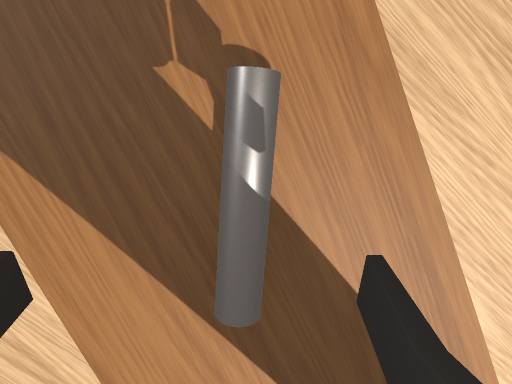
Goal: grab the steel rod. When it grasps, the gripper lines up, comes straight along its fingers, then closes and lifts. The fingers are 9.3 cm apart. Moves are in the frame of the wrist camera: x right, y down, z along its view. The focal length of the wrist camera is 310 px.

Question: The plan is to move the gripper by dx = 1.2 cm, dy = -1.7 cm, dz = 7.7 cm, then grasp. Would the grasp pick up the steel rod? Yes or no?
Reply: Yes

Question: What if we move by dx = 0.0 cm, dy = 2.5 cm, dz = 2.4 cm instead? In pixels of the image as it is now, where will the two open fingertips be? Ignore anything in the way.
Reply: (74, 328) and (338, 330)

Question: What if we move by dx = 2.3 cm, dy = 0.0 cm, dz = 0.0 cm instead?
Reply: (107, 276) and (443, 280)
